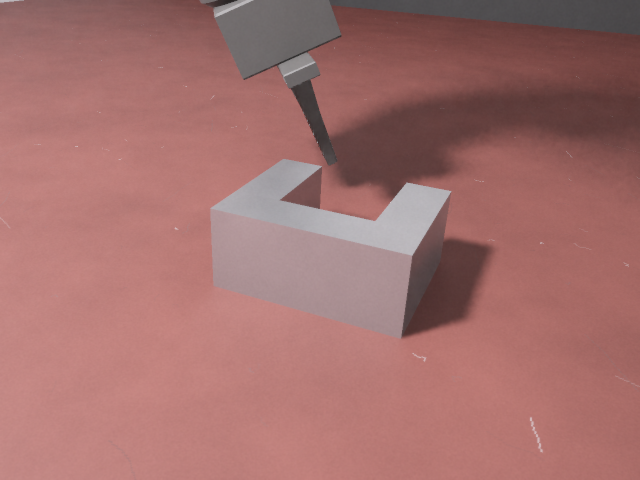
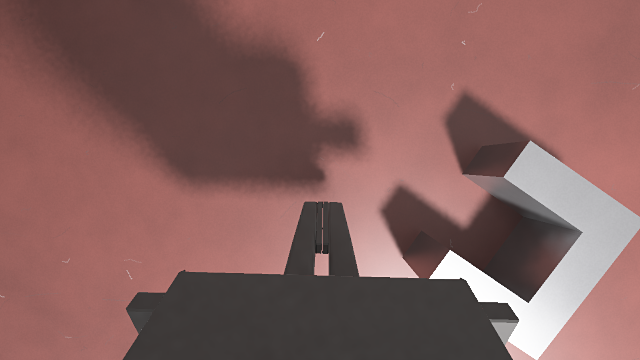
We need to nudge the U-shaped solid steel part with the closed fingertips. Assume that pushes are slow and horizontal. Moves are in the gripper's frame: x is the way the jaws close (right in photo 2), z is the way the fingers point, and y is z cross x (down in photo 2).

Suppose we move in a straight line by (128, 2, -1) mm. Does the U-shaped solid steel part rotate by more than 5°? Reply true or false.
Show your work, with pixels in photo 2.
The push goes from (323, 205) to (590, 215).
In photo 2, it goes mostly right.
The center of mass is at (514, 247).
The push's line passes above the center of mass.
Pushing right, above the center of mass, turns it clockwise.
Answer: true

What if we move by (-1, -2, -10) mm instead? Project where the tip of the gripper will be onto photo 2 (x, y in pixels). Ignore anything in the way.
(320, 214)

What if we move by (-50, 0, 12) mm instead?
(228, 190)

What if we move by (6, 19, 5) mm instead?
(332, 231)
